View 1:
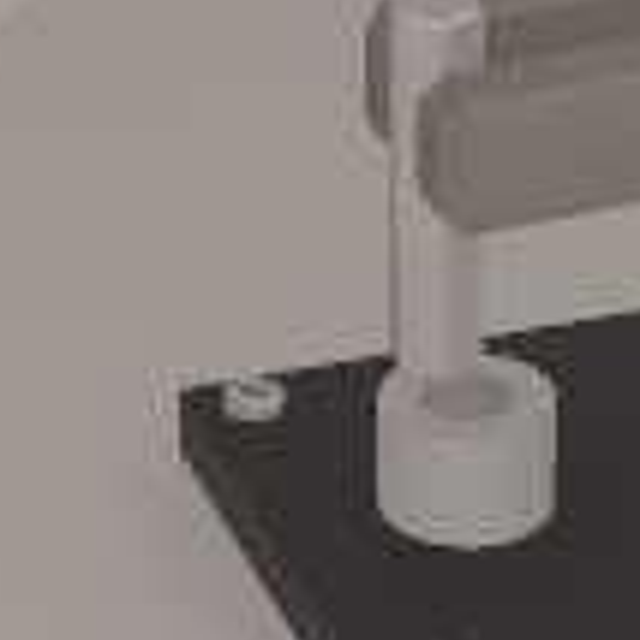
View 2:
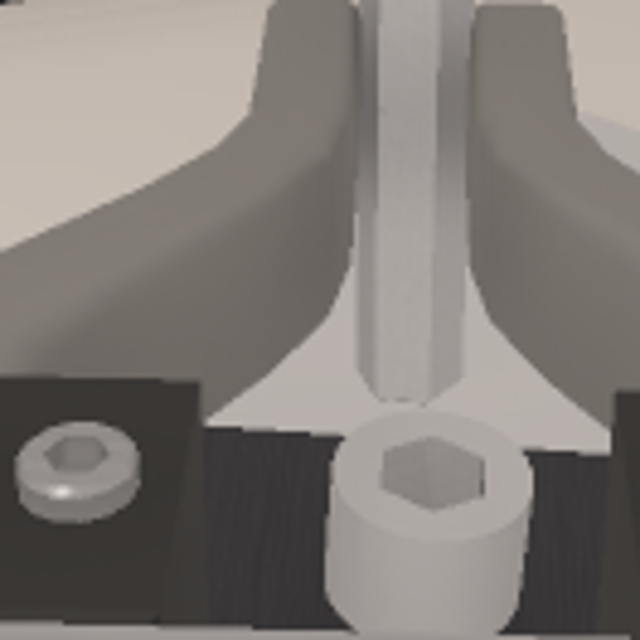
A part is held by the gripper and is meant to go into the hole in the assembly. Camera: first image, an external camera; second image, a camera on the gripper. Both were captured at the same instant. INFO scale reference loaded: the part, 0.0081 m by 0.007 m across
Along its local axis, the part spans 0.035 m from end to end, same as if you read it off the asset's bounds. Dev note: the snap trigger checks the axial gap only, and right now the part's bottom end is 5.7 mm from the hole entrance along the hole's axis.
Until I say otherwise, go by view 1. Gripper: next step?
Swing the part's top 3.8° farther from the camera, pivoting on its tip. Turn it 22.0° clockwise, as seen from its top. Shift the part 2.7 mm right and 3.6 mm farther from the camera. Then slide it straight in.
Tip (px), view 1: [435, 359]
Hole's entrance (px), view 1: [467, 395]
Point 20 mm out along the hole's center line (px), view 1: [470, 192]
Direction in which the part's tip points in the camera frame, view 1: [0.07, 0.84, 0.53]
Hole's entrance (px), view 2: [433, 472]
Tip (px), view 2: [408, 378]
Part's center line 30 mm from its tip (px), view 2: [416, 18]
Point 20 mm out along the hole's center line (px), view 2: [456, 250]
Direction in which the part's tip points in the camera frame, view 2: [-0.01, 0.90, 0.43]
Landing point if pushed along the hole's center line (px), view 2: [402, 438]
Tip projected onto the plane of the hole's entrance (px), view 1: [434, 416]
